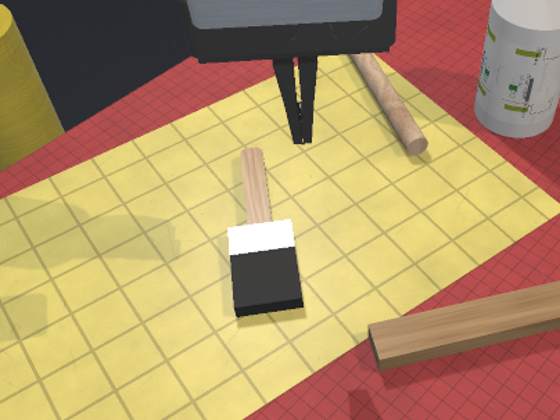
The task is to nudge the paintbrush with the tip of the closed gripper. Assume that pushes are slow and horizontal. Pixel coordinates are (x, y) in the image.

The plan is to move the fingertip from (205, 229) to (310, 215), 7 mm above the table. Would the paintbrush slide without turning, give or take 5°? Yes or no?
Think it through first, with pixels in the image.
In the image, it goes mostly right.
The center of mass is at (261, 236).
The push's line passes above the center of mass.
Pushing right, above the center of mass, turns it clockwise.
Answer: No
